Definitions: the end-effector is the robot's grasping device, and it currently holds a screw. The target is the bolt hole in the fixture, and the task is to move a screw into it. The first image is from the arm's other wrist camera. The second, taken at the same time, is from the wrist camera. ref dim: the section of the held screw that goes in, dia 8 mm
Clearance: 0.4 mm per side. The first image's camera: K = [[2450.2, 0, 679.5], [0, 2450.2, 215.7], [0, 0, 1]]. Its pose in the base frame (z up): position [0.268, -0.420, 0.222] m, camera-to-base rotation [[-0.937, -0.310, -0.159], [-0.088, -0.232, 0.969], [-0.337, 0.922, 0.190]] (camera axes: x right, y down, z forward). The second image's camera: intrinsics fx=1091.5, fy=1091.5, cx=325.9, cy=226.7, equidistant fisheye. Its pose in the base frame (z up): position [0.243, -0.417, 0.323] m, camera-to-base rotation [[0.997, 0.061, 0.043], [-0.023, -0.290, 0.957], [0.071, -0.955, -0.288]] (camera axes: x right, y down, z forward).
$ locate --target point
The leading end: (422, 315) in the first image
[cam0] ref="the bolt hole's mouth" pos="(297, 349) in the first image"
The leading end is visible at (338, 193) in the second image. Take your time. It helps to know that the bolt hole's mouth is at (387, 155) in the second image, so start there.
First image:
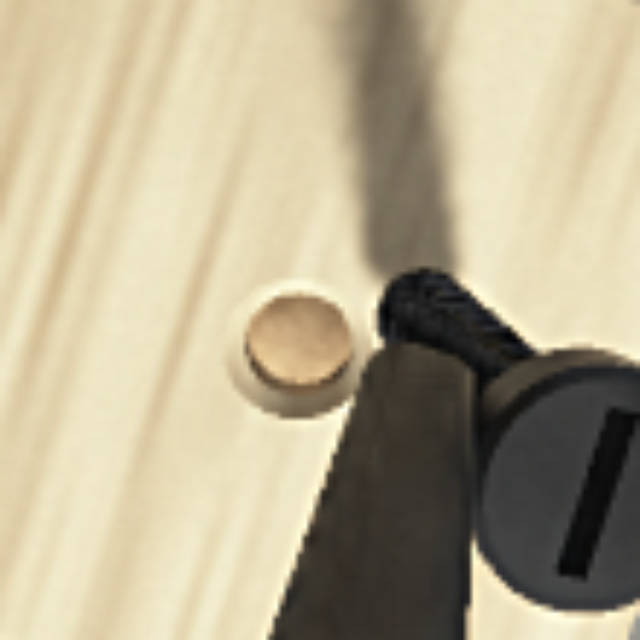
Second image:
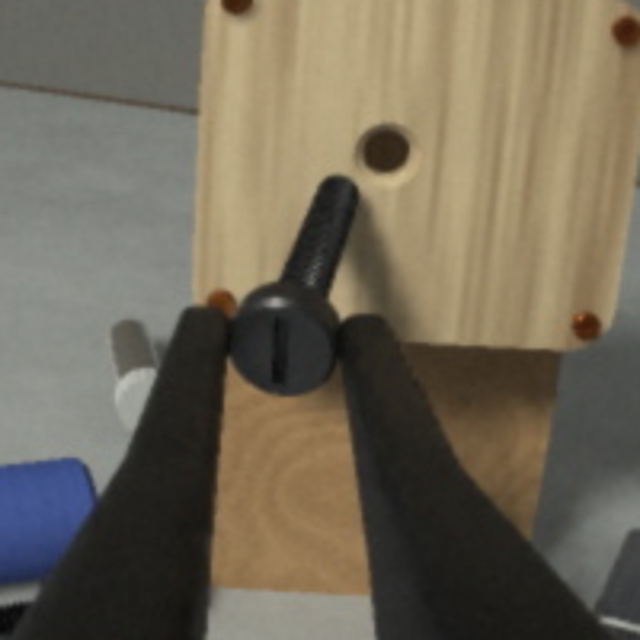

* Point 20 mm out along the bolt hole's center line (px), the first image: (284, 428)
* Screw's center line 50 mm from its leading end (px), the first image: (575, 470)
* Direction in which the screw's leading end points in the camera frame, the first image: [-0.28, -0.15, 0.95]
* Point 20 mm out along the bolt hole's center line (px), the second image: (395, 183)
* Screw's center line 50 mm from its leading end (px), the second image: (287, 332)
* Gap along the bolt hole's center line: 3.2 mm
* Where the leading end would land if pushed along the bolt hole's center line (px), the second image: (338, 189)
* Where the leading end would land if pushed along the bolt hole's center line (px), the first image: (422, 304)
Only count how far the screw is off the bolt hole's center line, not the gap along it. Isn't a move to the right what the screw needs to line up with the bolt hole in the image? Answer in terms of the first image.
No
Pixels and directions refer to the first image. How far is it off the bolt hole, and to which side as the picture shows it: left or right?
9.7 mm to the right
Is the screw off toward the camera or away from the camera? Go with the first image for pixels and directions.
toward the camera
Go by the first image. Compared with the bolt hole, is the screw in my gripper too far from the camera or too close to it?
It's too close to the camera.
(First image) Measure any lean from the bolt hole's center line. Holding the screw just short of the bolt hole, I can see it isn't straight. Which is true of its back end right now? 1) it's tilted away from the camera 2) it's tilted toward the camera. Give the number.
2
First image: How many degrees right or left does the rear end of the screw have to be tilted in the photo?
10° left.
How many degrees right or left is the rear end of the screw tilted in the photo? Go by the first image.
10° right.
